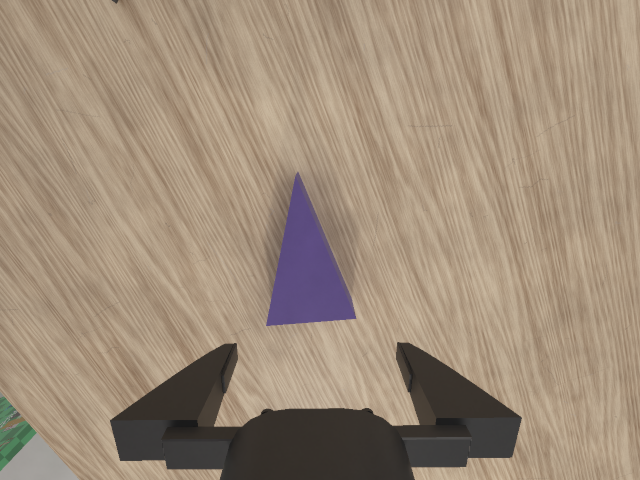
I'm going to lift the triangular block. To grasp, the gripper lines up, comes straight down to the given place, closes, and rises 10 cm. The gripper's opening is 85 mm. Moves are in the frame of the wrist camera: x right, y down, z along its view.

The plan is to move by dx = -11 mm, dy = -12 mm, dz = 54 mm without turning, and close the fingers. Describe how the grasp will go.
It's held firmly, and lifts cleanly.

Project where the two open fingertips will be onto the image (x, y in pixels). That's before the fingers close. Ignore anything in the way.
(241, 307) and (362, 307)
